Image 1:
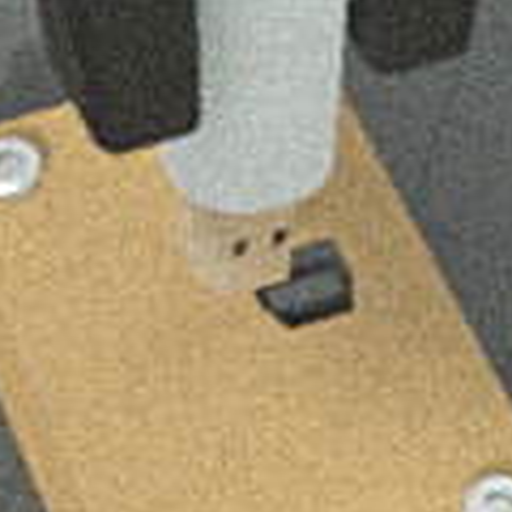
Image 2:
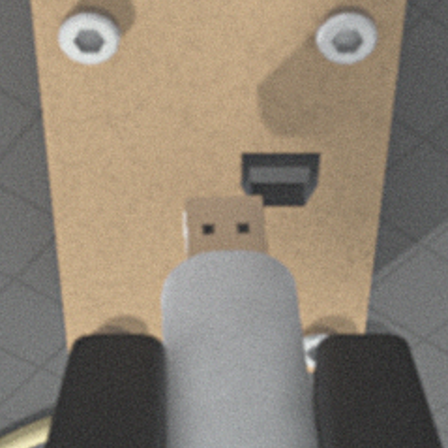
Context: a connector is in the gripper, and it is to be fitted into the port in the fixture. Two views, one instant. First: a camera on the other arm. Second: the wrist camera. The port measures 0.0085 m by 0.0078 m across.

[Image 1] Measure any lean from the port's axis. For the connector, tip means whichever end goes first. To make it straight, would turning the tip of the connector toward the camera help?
No
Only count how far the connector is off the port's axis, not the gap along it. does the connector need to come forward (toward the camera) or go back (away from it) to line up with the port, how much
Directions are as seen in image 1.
back, 2.8 mm
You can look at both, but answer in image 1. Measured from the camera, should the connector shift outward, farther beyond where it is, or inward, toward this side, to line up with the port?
Outward
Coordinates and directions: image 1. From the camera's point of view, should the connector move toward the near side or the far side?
Toward the far side.
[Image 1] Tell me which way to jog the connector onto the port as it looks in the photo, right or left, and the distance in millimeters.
Right, 5.6 millimeters
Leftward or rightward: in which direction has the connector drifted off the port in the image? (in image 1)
Leftward
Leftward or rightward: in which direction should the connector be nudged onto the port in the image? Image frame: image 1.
Rightward
